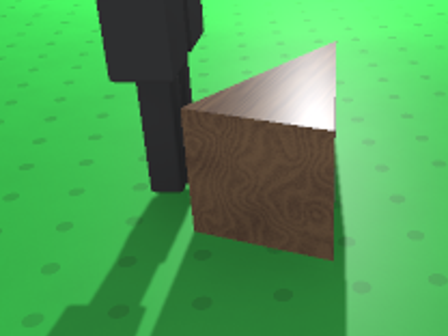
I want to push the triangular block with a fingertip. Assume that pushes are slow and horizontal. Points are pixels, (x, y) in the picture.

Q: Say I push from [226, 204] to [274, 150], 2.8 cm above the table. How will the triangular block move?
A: It slides along with almost no turn.
